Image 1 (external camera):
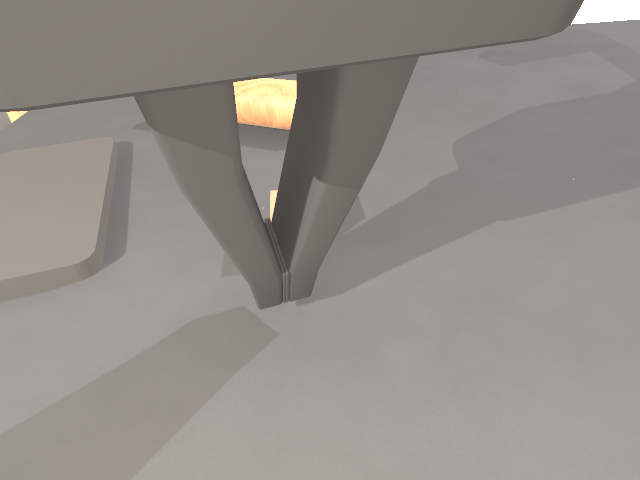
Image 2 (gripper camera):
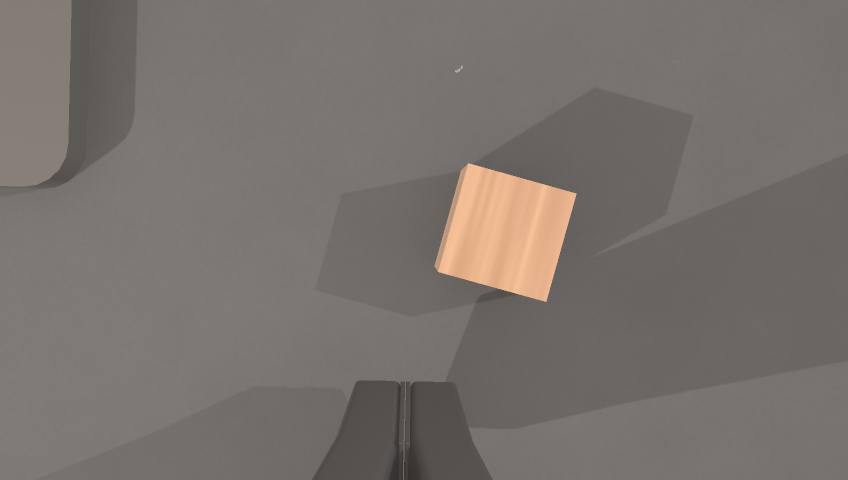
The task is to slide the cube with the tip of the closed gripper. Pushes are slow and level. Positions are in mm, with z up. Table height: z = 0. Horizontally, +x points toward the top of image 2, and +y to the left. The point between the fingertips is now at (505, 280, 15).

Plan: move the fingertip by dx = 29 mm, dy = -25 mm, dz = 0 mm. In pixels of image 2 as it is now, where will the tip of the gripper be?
(532, 284)

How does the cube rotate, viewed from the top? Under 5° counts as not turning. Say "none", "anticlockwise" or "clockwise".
anticlockwise

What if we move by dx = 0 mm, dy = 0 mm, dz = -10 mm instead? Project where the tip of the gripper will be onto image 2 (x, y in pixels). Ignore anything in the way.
(404, 421)

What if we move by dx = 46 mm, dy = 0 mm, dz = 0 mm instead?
(404, 195)

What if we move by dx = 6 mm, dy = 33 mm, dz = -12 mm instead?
(244, 391)

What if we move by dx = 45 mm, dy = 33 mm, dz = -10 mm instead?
(242, 202)

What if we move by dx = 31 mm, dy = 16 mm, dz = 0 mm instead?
(320, 271)

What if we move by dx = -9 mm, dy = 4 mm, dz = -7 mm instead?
(383, 468)
